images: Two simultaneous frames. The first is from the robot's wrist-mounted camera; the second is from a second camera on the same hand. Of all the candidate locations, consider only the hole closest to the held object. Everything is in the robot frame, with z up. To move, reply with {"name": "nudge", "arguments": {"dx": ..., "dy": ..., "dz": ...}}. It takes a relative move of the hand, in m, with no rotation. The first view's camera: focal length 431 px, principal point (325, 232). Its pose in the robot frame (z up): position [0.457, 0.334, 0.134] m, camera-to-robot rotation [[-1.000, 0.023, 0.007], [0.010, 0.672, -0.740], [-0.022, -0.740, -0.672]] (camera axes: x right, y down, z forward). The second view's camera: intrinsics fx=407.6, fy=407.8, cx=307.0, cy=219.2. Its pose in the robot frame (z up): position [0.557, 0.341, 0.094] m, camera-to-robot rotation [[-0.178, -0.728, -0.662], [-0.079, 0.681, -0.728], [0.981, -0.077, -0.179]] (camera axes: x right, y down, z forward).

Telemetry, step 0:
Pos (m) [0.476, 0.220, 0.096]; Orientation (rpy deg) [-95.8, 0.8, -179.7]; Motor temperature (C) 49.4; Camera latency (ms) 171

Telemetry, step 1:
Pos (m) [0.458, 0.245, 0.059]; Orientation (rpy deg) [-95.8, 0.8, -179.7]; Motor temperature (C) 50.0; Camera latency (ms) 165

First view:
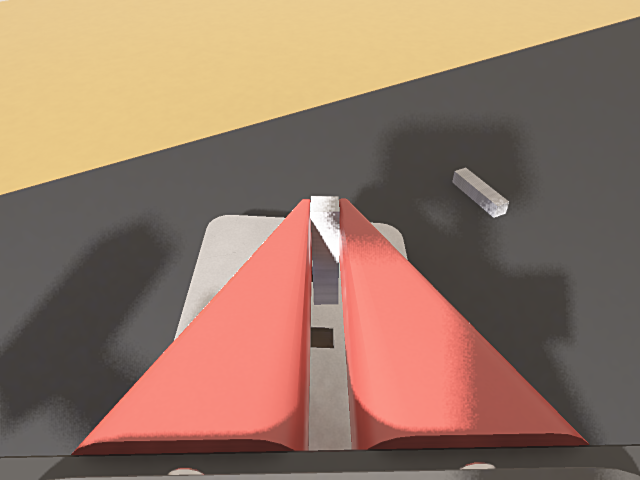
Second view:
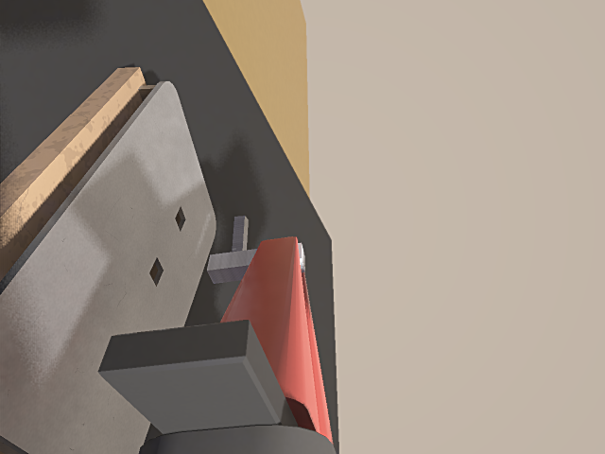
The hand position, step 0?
[0.476, 0.220, 0.096]
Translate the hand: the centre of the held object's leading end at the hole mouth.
{"name": "nudge", "arguments": {"dx": 0.002, "dy": 0.001, "dz": -0.019}}
